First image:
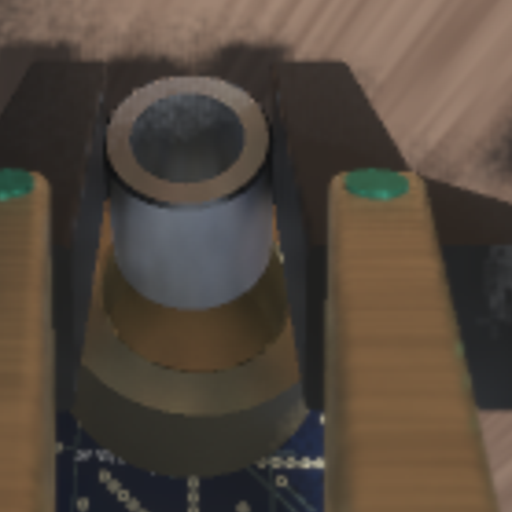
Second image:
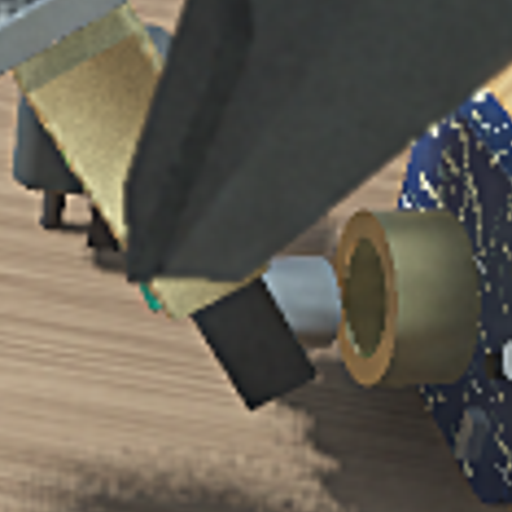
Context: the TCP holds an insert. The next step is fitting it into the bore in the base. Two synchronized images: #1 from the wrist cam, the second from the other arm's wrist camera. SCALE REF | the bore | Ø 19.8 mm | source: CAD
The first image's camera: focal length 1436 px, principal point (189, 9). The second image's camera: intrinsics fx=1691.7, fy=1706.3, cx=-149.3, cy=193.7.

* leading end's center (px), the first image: (192, 241)
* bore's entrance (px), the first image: (196, 284)
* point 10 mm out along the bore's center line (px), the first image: (202, 231)
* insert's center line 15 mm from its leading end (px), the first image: (187, 151)
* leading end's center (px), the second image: (320, 301)
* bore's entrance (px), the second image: (363, 297)
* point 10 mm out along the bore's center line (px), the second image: (306, 297)
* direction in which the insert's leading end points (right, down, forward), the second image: [0.99, -0.06, 0.14]
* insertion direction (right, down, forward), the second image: [1.00, 0.00, 0.07]
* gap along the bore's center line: 7.8 mm
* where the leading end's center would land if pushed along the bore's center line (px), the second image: (364, 301)
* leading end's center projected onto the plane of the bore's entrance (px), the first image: (188, 282)
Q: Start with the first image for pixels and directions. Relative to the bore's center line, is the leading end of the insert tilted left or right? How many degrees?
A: right, 5°
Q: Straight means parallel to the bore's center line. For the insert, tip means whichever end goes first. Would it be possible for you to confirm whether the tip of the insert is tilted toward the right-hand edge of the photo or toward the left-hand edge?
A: It is tilted toward the right-hand edge.
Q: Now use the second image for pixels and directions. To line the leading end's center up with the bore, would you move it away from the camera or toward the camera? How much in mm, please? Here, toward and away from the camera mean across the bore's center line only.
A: away, 0.5 mm
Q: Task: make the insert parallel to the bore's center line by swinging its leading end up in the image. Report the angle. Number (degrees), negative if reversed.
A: -3
